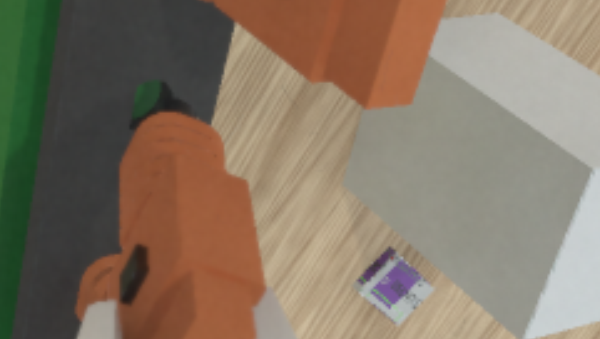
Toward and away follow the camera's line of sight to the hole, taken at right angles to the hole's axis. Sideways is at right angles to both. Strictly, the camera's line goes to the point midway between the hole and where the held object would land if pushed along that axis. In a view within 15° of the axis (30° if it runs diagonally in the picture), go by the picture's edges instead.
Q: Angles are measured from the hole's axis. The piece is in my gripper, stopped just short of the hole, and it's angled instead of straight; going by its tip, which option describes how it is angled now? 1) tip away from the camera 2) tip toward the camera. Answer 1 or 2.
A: 1
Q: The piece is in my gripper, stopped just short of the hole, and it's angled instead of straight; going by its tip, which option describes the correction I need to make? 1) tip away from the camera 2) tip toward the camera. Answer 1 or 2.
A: 2
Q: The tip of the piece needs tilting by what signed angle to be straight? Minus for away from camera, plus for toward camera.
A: +21°
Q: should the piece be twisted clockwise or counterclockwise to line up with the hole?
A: counterclockwise
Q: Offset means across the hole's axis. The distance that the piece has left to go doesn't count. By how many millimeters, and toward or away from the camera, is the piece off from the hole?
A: 5.8 mm toward the camera.
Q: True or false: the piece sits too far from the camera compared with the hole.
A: False
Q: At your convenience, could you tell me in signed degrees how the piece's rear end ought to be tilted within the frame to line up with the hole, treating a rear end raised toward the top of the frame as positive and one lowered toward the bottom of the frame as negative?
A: +18°
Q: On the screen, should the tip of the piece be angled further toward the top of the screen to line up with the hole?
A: No
